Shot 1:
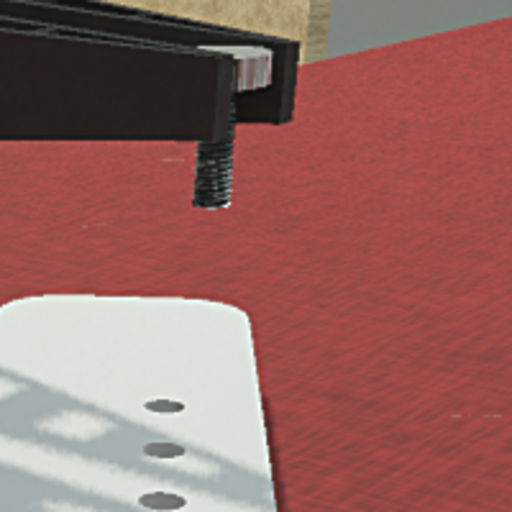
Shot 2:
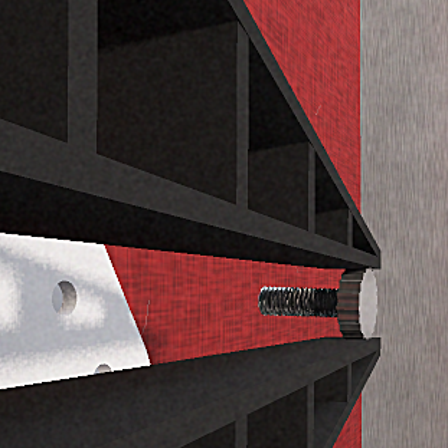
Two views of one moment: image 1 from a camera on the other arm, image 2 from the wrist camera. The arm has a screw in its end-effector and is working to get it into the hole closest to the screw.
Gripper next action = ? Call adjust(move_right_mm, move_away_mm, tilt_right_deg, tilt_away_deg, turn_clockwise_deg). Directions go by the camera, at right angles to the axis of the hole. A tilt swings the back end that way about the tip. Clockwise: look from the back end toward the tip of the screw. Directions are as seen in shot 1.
adjust(-4.3, 3.1, 1, 1, 0)
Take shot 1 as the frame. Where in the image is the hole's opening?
(163, 450)
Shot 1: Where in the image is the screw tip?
(210, 205)
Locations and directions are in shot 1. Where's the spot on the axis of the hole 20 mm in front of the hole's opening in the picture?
(172, 332)
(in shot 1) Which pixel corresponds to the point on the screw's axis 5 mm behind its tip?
(213, 171)
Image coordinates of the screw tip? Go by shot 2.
(263, 300)
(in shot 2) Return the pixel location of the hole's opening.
(64, 298)
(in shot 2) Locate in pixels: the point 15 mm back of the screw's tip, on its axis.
(334, 302)
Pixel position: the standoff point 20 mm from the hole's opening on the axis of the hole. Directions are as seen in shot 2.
(154, 298)
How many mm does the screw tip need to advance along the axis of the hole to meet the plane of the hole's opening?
41 mm
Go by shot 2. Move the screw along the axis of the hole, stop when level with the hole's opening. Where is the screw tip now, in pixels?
(82, 299)
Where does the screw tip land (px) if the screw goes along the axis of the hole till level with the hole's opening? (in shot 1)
(189, 458)
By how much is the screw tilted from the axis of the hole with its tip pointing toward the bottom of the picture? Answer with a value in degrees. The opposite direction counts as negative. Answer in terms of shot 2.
-1
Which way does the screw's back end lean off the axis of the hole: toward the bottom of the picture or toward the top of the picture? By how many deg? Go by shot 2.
1° down
